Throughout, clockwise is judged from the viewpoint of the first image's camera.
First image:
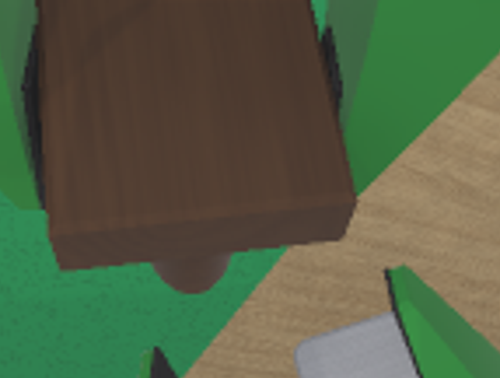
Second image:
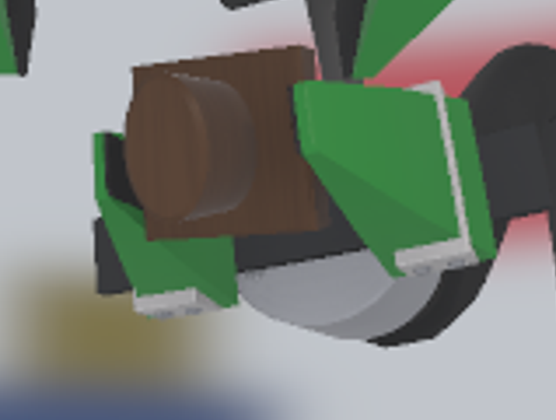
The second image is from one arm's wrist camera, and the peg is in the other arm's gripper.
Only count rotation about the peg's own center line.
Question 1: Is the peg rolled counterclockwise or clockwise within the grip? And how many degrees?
counterclockwise, 7.1°

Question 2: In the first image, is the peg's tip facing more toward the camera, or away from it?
away
